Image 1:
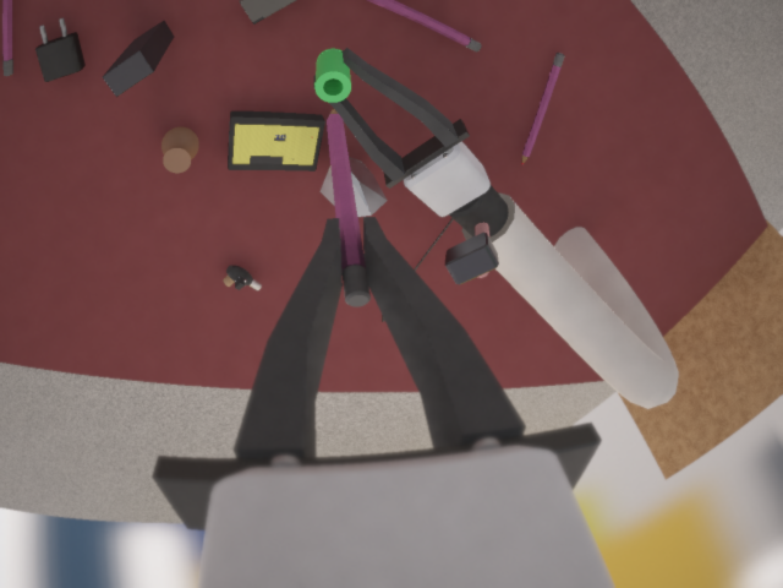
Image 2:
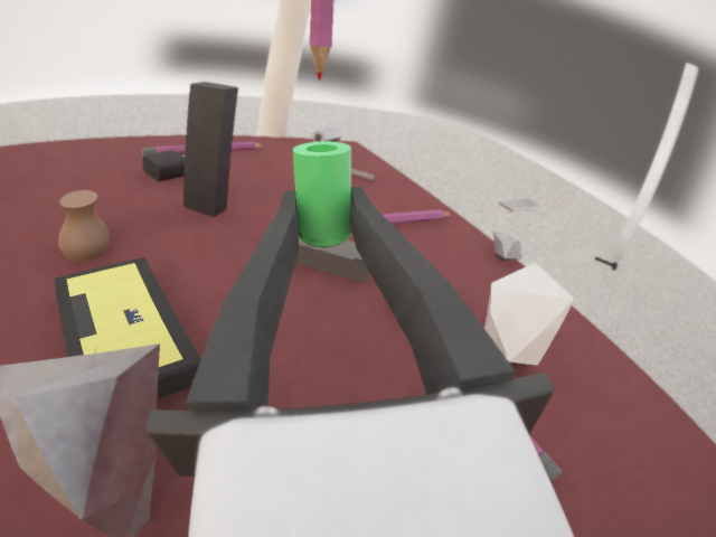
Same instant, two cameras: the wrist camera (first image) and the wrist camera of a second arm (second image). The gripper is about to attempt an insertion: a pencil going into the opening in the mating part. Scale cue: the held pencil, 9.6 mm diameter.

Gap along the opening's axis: 28.8 mm
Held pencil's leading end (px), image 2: (319, 80)
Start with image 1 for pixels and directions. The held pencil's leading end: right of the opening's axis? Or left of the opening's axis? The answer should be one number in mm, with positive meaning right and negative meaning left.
-0.2
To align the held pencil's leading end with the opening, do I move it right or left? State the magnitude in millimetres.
Right, 0.2 mm
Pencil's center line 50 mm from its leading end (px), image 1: (338, 153)
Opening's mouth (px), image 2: (321, 148)
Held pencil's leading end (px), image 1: (333, 108)
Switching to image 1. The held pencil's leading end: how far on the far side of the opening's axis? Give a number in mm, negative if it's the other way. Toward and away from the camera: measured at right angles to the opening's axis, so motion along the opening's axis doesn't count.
+0.1
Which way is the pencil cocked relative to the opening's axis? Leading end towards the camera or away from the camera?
Away
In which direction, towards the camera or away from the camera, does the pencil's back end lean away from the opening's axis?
Towards
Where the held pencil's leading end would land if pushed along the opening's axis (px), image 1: (332, 87)
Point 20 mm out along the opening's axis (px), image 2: (320, 101)
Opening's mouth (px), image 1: (333, 87)
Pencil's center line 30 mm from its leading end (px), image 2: (322, 7)
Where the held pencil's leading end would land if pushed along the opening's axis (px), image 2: (321, 148)
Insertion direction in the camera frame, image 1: [-0.09, -0.81, 0.58]
